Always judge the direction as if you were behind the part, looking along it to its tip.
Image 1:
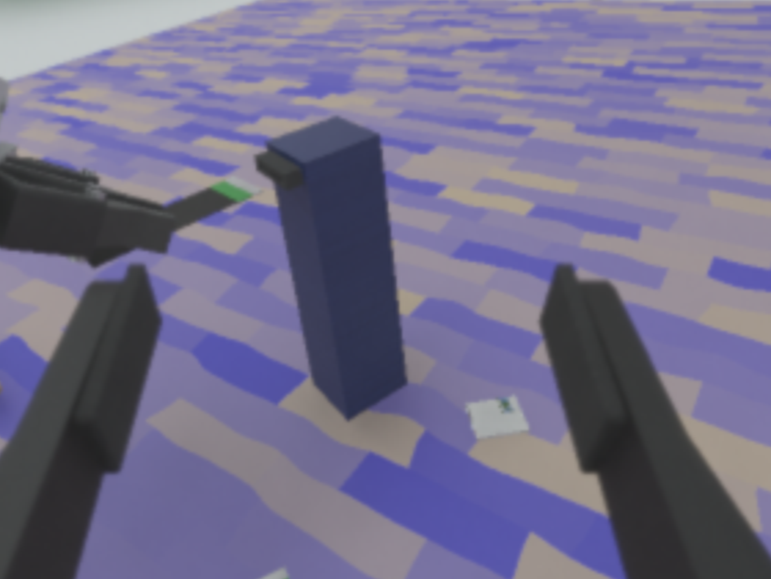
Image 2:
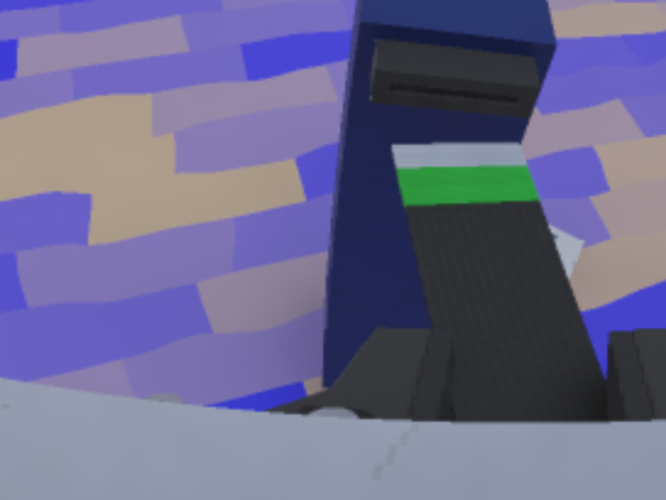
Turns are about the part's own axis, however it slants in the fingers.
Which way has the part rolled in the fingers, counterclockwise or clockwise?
Clockwise
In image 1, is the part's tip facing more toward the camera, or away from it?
Away
